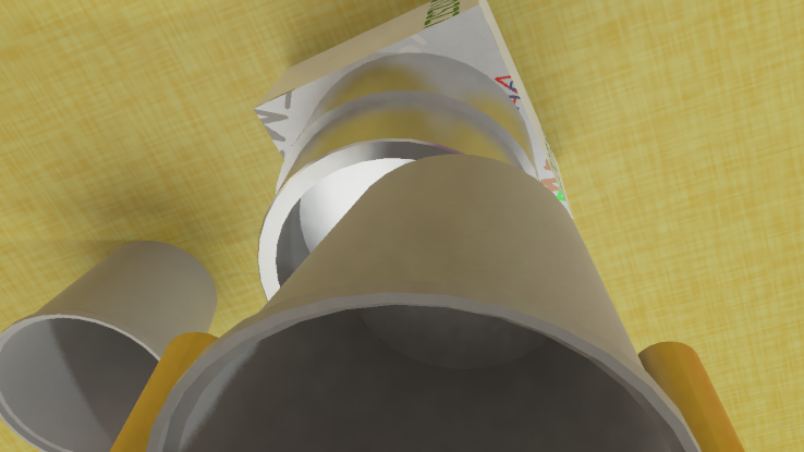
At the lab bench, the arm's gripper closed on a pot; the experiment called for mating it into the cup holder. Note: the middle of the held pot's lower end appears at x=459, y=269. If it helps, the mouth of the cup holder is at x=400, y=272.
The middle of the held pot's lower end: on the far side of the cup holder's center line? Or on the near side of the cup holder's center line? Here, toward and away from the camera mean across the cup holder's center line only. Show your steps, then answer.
Leading end at x=459, y=269, cup holder at x=400, y=272
Gap along the axis ≈ 14.9 mm
Pushed straight in, it lands at x=460, y=226
Its miss has a component of 52.4 px to the near side
Scale that way ≈ 4.56 px/mm
Offset = 52.4 / 4.56 = 11.5 mm
Answer: Near side
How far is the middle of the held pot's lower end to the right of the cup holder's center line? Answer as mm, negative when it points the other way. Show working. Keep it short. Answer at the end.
Leading end at x=459, y=269, cup holder at x=400, y=272
Gap along the axis ≈ 14.9 mm
Pushed straight in, it lands at x=460, y=226
Its miss has a component of 55.7 px right
Scale that way ≈ 5.29 px/mm
Offset = 55.7 / 5.29 = 10.5 mm
Answer: 10.5
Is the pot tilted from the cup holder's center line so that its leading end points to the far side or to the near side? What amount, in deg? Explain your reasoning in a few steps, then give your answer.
Leading end at x=459, y=269
30 mm back along its center line: x=442, y=388
If it were straight, that would be at x=456, y=396
The difference has a component of 5.7 px to the near side
At about 6.12 px/mm, that's 5.7 / 6.12 = 0.9 mm
Its tail end leans asin(0.9 / 30) = 2° that way, so its leading end points to the far side
Answer: 2° to the far side
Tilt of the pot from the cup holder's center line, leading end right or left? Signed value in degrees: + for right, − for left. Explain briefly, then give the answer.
Leading end at x=459, y=269
30 mm back along its center line: x=442, y=388
If it were straight, that would be at x=456, y=396
The difference has a component of 14.7 px left
At about 7.86 px/mm, that's 14.7 / 7.86 = 1.9 mm
Its tail end leans asin(1.9 / 30) = 4° that way, so its leading end points right
Answer: 4
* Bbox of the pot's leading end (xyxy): [338, 154, 584, 370]
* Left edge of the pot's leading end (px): x=338, y=253
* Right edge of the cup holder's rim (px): x=523, y=285
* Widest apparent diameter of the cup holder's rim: 249 px
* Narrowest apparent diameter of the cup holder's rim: 210 px
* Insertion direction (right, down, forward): [0.03, -0.43, 0.90]
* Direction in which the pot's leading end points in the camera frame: [0.09, -0.39, 0.92]
